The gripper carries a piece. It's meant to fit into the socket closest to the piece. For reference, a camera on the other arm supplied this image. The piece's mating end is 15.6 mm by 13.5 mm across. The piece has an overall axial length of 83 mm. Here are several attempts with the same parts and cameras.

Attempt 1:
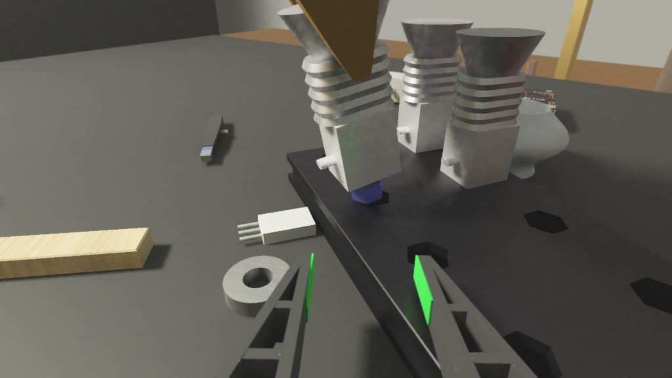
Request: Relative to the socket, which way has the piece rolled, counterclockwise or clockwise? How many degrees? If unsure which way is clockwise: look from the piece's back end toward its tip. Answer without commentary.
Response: 0 degrees

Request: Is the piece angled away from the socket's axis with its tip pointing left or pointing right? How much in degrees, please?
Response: Right, 10 degrees
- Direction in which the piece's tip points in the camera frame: [0.17, 0.82, 0.55]

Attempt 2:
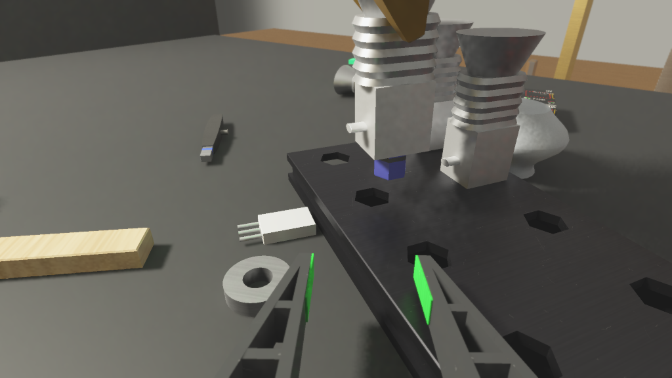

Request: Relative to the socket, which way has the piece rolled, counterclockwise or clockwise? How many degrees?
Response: Clockwise, 4 degrees

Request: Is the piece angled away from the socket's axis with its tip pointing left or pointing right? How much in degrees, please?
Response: Right, 2 degrees
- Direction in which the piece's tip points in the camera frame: [0.02, 0.87, 0.49]

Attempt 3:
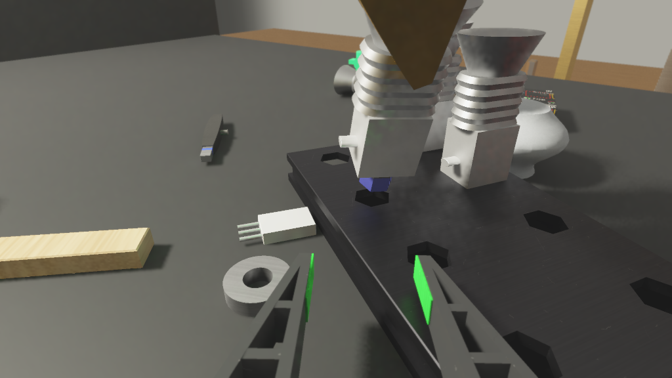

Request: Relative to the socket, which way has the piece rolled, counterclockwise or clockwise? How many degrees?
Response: Clockwise, 12 degrees

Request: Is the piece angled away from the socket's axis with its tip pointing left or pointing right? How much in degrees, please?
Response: Left, 8 degrees
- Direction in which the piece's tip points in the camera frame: [-0.12, 0.72, 0.69]

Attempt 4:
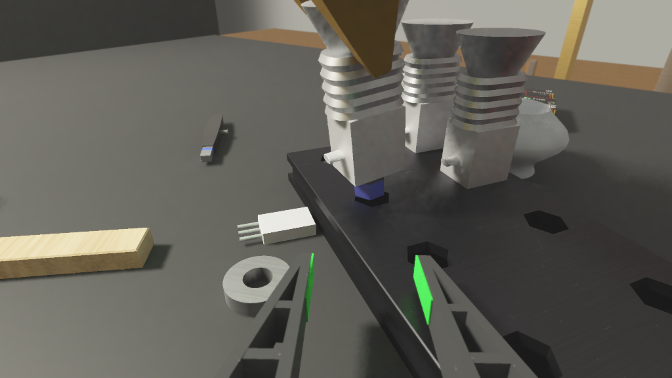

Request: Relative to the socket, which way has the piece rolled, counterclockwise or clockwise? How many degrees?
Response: Counterclockwise, 4 degrees

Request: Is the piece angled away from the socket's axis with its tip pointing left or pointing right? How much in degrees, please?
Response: Right, 5 degrees
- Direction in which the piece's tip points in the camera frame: [0.09, 0.83, 0.55]

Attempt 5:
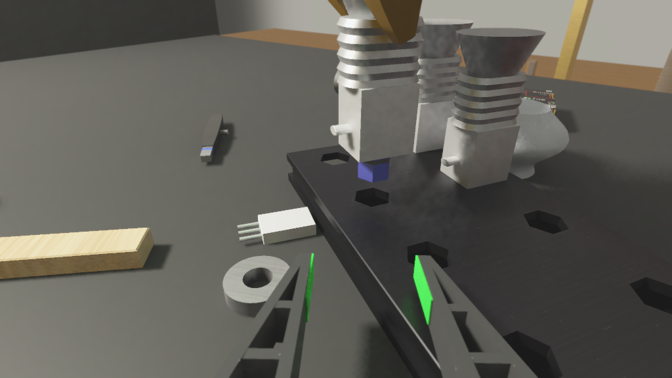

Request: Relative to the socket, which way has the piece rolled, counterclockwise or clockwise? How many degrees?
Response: 0 degrees

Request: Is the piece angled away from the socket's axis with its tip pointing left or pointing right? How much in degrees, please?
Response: 0 degrees
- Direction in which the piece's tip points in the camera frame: [-0.01, 0.87, 0.49]

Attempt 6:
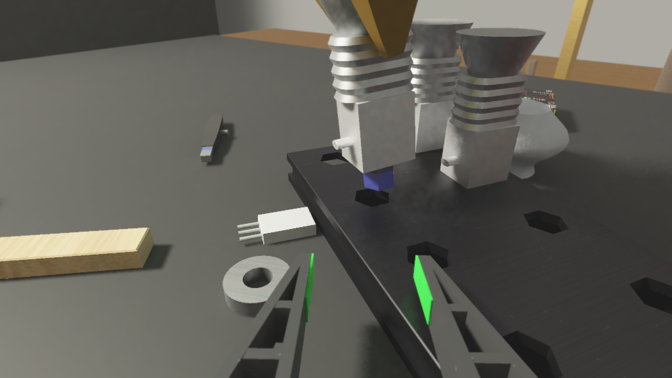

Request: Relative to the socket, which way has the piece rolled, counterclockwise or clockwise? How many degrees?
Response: 0 degrees

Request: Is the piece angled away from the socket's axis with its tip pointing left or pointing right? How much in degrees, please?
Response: Right, 6 degrees
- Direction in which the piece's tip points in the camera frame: [0.10, 0.88, 0.47]

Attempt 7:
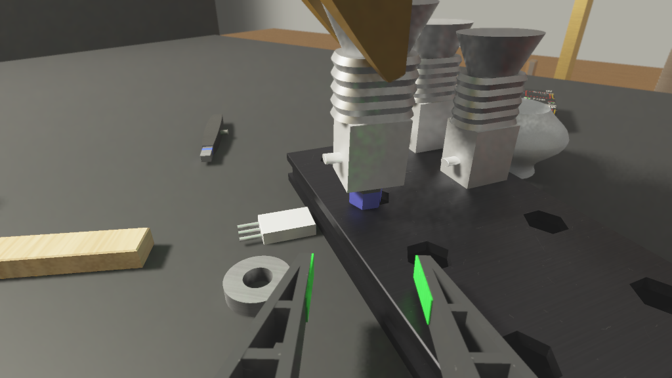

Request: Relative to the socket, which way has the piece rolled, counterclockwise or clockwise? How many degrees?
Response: Clockwise, 6 degrees

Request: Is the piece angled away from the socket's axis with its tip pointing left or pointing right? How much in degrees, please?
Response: Left, 2 degrees
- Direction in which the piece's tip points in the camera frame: [-0.03, 0.84, 0.54]

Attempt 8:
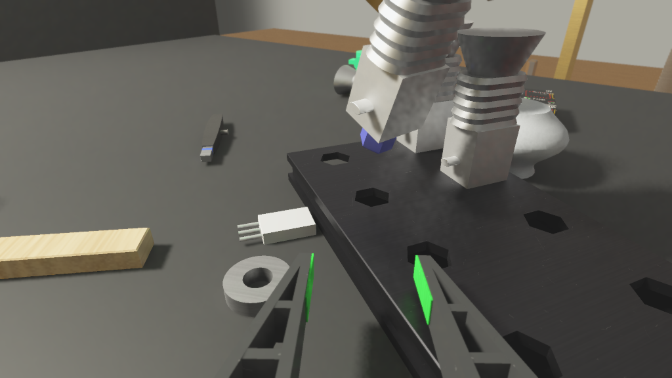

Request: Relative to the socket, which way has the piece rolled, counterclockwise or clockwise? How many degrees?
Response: Counterclockwise, 16 degrees

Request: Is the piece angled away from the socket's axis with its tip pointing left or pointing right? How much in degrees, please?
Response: Left, 14 degrees
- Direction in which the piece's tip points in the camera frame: [-0.21, 0.66, 0.72]
